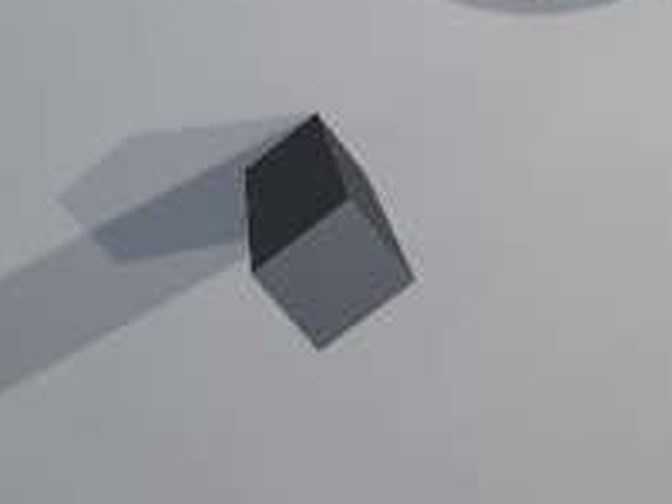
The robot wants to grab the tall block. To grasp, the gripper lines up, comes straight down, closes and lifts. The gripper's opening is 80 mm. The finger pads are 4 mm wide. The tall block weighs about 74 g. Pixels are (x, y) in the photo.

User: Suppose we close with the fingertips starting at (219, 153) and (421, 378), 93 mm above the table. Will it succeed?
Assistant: Yes.
